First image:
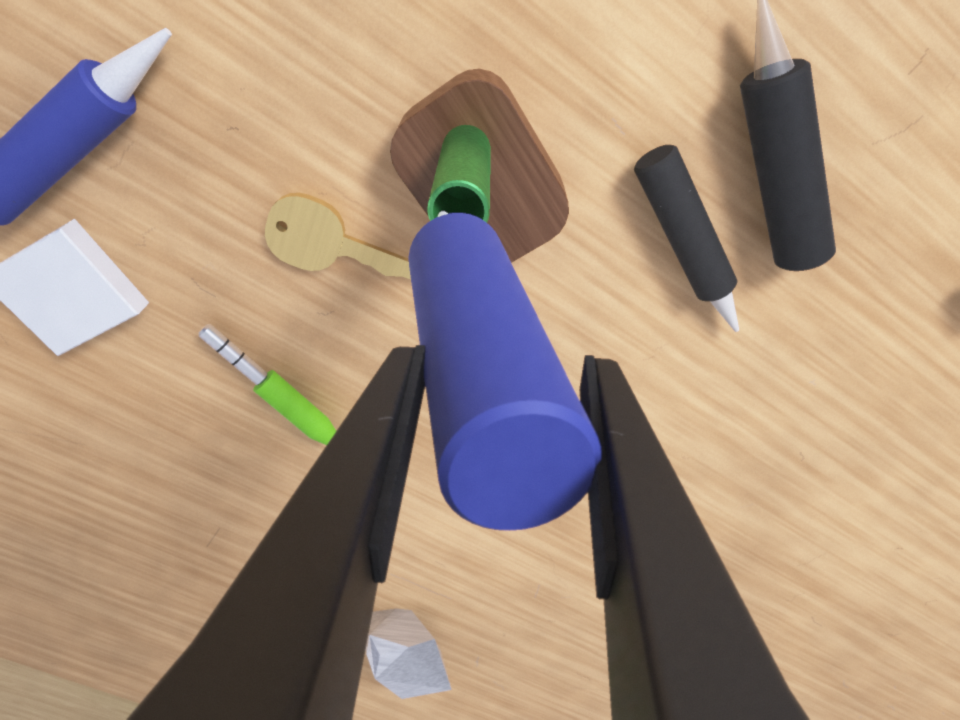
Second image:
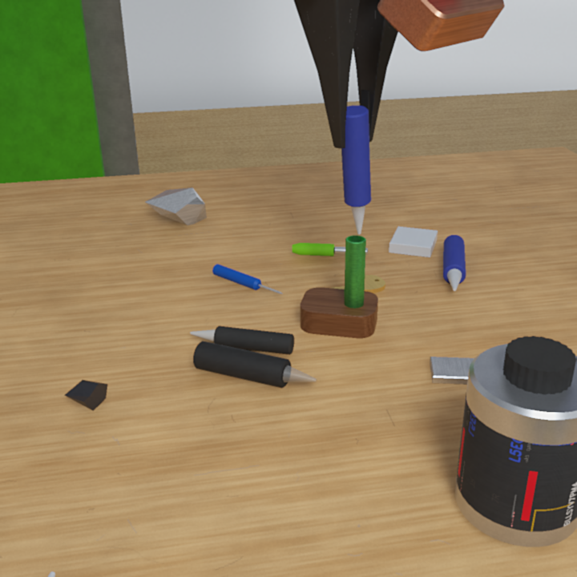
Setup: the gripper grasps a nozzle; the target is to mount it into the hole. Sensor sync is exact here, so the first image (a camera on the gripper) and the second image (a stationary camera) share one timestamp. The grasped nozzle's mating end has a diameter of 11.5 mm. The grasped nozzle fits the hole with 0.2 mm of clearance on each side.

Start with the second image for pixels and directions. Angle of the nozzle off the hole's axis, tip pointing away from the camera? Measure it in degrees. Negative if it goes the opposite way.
9
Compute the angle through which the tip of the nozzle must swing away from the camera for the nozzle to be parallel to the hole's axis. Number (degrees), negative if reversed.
-9
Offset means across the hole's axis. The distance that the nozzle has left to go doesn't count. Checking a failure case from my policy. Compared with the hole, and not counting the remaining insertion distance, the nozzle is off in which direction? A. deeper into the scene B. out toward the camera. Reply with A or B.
A
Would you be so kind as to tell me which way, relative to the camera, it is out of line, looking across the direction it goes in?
Away from the camera
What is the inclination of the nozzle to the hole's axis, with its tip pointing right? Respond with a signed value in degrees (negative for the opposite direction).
4
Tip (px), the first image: [443, 216]
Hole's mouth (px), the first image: [458, 211]
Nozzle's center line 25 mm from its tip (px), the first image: [455, 256]
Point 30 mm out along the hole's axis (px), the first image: [451, 267]
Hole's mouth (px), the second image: [355, 238]
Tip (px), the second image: [359, 233]
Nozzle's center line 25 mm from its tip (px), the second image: [357, 201]
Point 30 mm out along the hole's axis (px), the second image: [357, 198]
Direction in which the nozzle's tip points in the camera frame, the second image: [0.09, 0.81, 0.57]
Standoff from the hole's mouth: 3 mm
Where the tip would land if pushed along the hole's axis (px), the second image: [359, 237]
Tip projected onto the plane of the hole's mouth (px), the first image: [443, 211]
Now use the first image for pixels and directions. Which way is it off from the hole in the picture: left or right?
Left
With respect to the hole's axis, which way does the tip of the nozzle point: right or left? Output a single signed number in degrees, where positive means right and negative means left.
-9
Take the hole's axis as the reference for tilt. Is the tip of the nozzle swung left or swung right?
It's swung left.
